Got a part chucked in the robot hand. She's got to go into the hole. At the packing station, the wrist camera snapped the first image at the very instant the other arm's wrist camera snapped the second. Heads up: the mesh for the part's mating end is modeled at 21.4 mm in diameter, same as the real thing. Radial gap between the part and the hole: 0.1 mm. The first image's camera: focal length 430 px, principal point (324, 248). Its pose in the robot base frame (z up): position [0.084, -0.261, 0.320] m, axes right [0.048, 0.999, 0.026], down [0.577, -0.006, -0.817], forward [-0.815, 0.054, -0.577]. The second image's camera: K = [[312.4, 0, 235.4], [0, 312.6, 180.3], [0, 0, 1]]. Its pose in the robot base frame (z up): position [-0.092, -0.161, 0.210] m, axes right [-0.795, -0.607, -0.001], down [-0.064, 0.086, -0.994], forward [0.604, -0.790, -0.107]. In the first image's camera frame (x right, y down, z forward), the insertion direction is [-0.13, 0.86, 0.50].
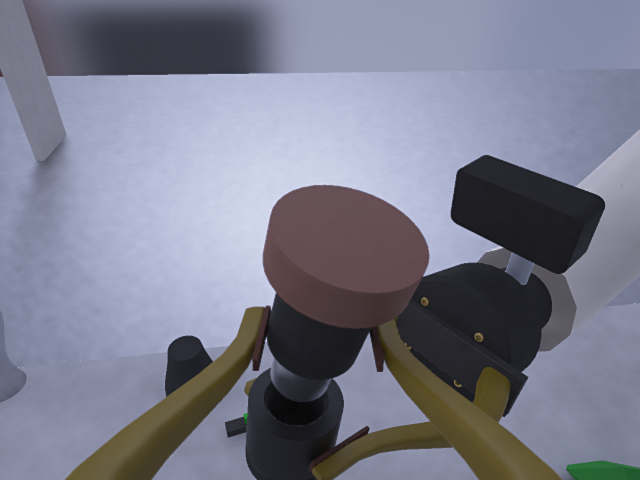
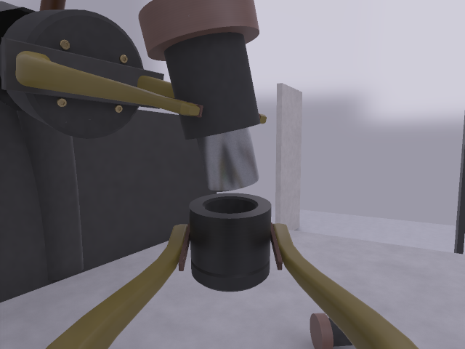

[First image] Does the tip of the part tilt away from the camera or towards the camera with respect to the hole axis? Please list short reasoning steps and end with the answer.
Tip at (299, 375)
50 mm back along its center line: (334, 277)
If it were straight, that would be at (316, 256)
The difference has a component of 15.5 px towards the camera
At about 1.86 px/mm, that's 15.5 / 1.86 = 8.3 mm
Its rear end leans asin(8.3 / 50) = 10° that way, so its tip points away from the camera
=> away

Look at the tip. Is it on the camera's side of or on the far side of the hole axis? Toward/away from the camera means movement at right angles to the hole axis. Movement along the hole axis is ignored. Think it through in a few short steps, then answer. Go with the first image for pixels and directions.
The first image: tip at (299, 375), hole at (296, 398)
The second image: tip at (234, 184), hole at (230, 204)
Let g be the gap along the axis, d the offset away from the first image's camera, and s the offset to the right in the first image
s ≈ 0.1 mm
In the first image it looks 7.7 mm out along the axis: 0.65 g + 0.76 d = 7.7
In the second image it looks 8.1 mm out along the axis: 0.95 g - 0.22 d - 0.22 s = 8.1
Solving: g = 9.1 mm, d = 2.4 mm
=> far side

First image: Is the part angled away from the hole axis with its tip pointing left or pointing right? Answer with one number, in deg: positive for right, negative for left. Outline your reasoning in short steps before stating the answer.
Tip at (299, 375)
50 mm back along its center line: (334, 277)
If it were straight, that would be at (316, 256)
The difference has a component of 20.9 px right
At about 3.46 px/mm, that's 20.9 / 3.46 = 6.0 mm
Its rear end leans asin(6.0 / 50) = 7° that way, so its tip points left
=> -7
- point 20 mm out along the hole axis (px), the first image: (302, 357)
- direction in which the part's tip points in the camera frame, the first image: [-0.23, 0.74, 0.63]
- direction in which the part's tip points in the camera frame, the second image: [0.20, 0.96, 0.20]
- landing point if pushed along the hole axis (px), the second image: (234, 205)
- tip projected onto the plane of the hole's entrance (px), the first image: (297, 393)

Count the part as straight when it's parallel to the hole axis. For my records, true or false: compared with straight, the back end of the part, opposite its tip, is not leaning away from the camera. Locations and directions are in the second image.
False

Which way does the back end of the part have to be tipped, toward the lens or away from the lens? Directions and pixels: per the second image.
Toward the lens
